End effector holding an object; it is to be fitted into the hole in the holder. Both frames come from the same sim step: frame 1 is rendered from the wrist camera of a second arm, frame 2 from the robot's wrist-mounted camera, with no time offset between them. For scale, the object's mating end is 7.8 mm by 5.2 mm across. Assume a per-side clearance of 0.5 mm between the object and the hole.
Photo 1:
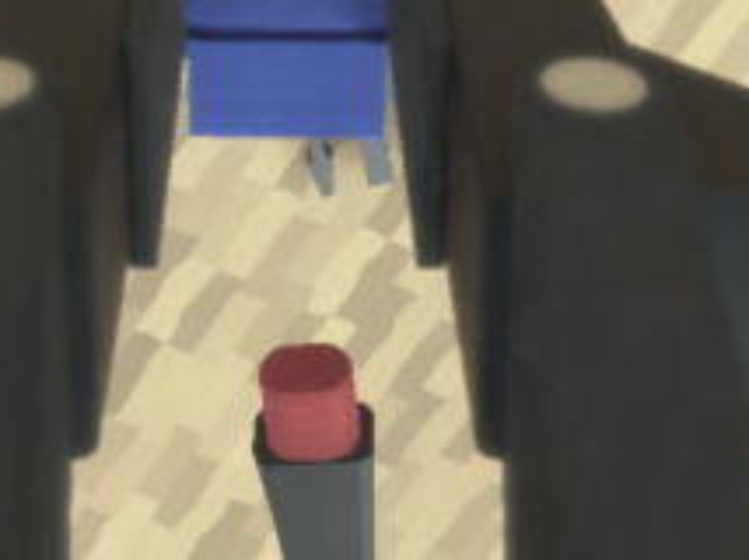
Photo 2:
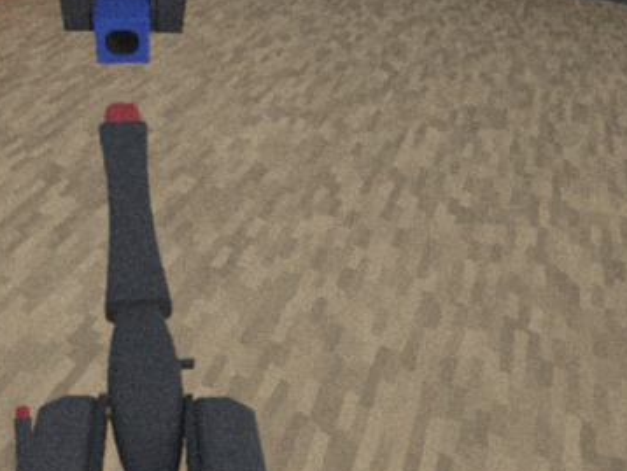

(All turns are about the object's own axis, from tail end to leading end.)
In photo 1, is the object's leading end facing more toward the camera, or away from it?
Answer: Toward
